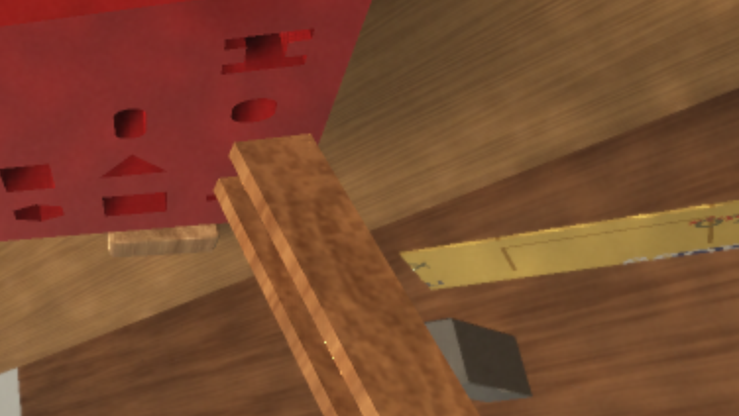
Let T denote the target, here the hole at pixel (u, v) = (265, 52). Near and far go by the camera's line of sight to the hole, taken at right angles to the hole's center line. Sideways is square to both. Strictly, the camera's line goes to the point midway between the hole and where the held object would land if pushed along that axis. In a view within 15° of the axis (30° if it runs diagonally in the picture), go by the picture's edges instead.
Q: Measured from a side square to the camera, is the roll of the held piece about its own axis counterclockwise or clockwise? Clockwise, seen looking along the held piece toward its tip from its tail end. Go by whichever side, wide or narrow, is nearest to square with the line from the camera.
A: clockwise
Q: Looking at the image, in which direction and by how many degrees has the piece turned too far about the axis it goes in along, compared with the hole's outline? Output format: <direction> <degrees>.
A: clockwise 16.7
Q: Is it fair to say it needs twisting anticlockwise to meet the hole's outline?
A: Yes
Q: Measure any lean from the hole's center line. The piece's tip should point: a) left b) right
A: b
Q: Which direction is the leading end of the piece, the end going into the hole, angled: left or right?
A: left
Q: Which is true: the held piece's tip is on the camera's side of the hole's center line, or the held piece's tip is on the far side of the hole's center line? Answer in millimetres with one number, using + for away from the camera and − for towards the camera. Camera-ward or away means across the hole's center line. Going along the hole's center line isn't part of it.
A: 6.5
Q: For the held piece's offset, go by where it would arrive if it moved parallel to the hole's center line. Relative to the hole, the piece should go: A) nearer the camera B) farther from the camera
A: A
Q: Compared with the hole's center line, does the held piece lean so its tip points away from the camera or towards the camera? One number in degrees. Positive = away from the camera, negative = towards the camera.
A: 12.7
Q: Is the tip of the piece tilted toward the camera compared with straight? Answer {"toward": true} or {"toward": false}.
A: {"toward": false}
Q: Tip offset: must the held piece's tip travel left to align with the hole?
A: no
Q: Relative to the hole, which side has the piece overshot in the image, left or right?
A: Left
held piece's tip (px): (260, 162)
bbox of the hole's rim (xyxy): [221, 29, 313, 73]
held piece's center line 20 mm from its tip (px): (334, 298)
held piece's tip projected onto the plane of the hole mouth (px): (244, 77)
